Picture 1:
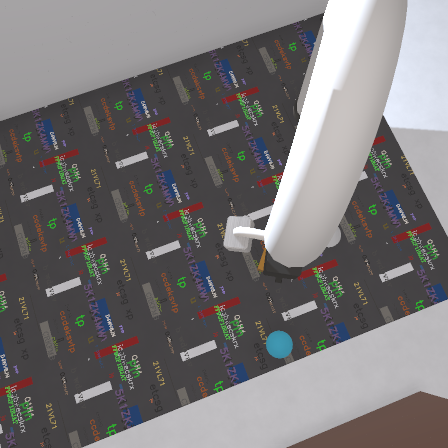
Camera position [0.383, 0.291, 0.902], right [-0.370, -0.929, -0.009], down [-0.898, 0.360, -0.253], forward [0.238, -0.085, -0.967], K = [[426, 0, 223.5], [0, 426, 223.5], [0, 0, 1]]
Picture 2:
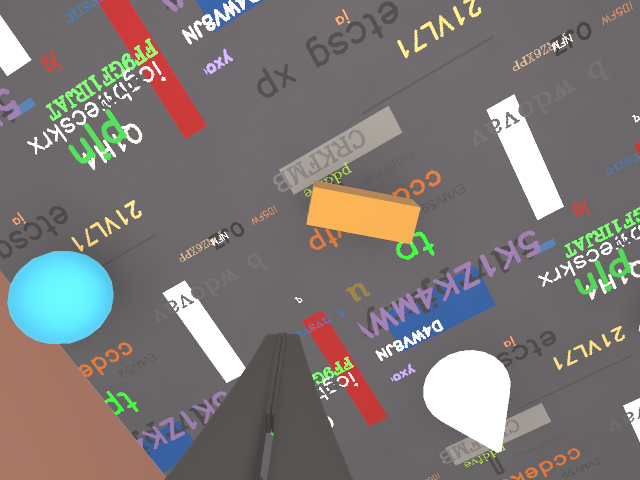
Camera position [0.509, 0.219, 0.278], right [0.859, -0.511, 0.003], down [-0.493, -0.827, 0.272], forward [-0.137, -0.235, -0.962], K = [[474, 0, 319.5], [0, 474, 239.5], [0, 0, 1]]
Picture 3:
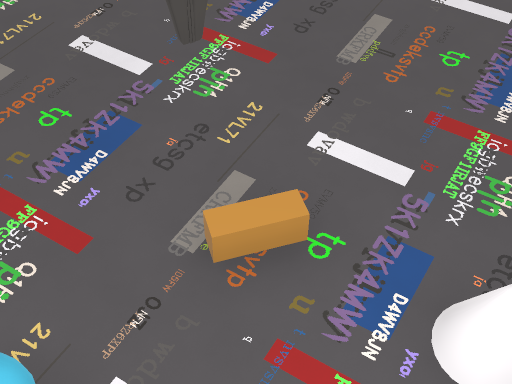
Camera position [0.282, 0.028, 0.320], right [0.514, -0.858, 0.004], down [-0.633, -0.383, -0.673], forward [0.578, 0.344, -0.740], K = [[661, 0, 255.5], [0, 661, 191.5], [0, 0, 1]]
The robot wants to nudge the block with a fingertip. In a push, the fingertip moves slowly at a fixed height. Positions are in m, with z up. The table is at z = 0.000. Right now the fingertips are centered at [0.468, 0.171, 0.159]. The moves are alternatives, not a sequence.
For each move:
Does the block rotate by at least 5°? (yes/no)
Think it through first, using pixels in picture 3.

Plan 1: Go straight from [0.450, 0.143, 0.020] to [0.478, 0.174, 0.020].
Center of mass: [256, 225]
Path: [231, 288] to [212, 231]
Looking along the push, its line passes 0.028 m left of the center of mass.
Pushing on the left turns it clockwise.
Answer: yes

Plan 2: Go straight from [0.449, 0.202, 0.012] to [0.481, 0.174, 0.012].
Center of mass: [256, 225]
Path: [145, 252] to [214, 235]
The line of the push goes through the center of mass.
That leaves almost no lever to turn it.
Answer: no

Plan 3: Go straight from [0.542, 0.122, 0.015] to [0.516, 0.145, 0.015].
Center of mass: [256, 225]
Path: [340, 200] to [286, 212]
Looking along the push, its line passes 0.002 m right of the center of mass.
That leaves almost no lever to turn it.
Answer: no

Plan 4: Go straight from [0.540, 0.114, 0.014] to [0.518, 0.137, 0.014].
Center of mass: [256, 225]
Path: [349, 208] to [299, 216]
The line of the push goes through the center of mass.
That leaves almost no lever to turn it.
Answer: no

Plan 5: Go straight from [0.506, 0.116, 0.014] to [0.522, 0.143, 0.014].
Center of mass: [256, 225]
Path: [321, 244] to [293, 207]
Looking along the push, its line passes 0.026 m right of the center of mass.
Pushing on the right turns it counterclockwise.
Answer: yes

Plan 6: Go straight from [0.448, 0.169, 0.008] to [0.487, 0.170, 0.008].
Center of mass: [256, 225]
Path: [190, 282] to [226, 236]
Looking along the push, its line passes 0.013 m left of the center of mass.
Pushing on the left turns it clockwise.
Answer: yes

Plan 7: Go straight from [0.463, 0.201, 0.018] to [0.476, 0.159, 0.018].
Center of mass: [256, 225]
Path: [158, 230] to [231, 244]
Looking along the push, its line passes 0.022 m right of the center of mass.
Pushing on the right turns it counterclockwise.
Answer: yes

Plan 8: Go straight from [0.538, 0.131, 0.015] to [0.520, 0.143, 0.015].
Center of mass: [256, 225]
Path: [324, 197] to [291, 209]
The line of the push goes through the center of mass.
That leaves almost no lever to turn it.
Answer: no
